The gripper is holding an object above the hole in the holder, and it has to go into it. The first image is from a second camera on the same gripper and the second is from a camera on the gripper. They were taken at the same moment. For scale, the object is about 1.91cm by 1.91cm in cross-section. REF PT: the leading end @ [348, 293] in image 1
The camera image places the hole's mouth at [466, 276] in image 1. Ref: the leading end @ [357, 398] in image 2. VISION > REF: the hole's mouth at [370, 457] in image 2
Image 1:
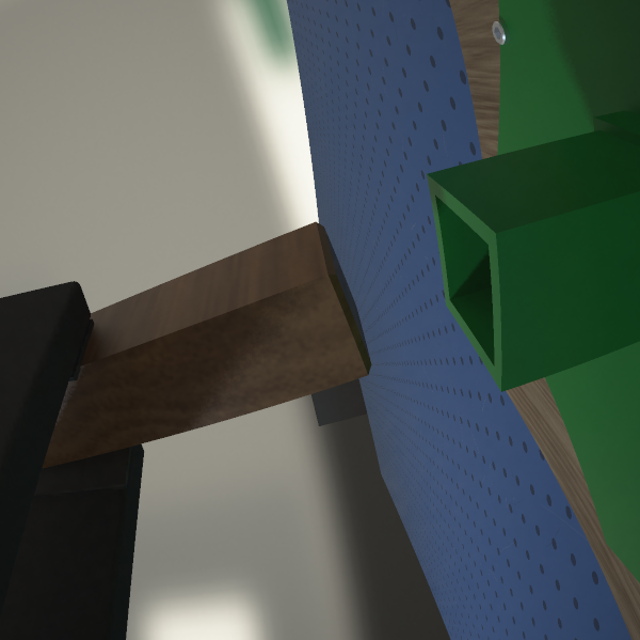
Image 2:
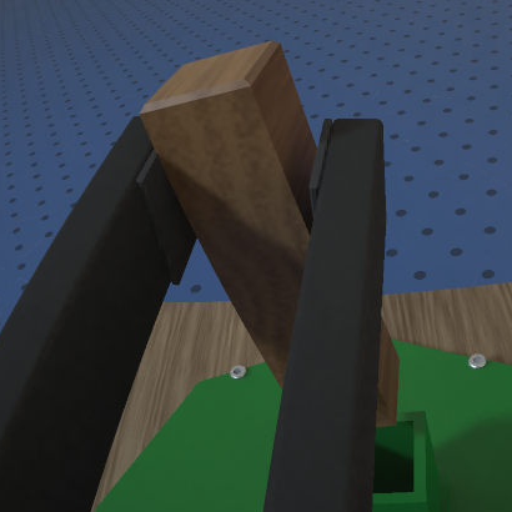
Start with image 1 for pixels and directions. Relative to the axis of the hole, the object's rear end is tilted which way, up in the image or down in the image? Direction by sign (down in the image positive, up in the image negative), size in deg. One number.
4
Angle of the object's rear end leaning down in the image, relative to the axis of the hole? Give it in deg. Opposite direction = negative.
4
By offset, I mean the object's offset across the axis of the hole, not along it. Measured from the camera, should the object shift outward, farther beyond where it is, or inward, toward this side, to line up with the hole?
Inward
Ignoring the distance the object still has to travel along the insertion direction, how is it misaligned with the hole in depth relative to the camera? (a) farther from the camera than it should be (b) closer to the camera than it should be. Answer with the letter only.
a
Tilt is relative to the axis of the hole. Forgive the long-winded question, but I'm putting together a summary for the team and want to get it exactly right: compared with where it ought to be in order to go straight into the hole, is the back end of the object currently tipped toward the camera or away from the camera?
Away
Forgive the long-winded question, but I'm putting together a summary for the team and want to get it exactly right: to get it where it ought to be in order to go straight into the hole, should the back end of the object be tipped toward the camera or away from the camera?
Toward
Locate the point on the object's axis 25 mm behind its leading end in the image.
[209, 343]
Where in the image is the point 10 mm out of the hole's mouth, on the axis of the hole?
[407, 294]
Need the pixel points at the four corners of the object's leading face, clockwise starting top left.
[324, 226], [356, 307], [371, 364], [336, 274]
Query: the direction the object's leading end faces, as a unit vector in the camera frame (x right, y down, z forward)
[0.88, -0.34, -0.33]
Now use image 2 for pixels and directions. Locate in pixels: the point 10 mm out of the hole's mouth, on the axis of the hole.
[363, 436]
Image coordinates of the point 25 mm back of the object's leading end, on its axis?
[318, 322]
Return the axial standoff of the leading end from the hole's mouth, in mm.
18.6
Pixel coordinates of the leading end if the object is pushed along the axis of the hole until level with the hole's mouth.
[371, 439]
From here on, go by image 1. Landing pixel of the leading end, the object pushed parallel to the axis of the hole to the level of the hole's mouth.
[454, 262]
